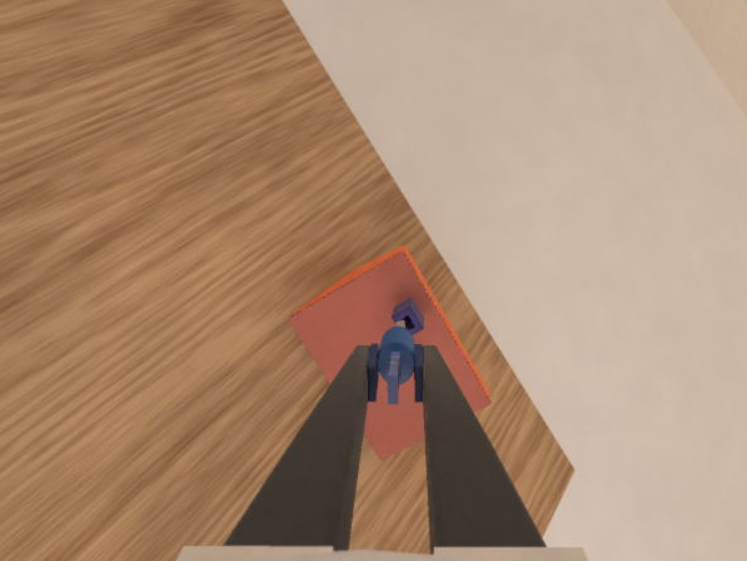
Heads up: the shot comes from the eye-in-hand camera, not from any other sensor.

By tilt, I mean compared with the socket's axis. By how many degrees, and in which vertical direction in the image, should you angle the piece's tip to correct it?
3° up
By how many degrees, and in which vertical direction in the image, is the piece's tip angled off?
3° down
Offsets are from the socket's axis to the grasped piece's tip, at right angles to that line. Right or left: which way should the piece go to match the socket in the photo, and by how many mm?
Right, 1.7 mm
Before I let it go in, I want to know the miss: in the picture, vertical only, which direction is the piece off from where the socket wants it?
Up
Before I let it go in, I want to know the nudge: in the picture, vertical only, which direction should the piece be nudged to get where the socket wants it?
Down
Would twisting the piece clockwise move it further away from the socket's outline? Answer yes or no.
Yes
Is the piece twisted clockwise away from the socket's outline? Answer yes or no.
Yes
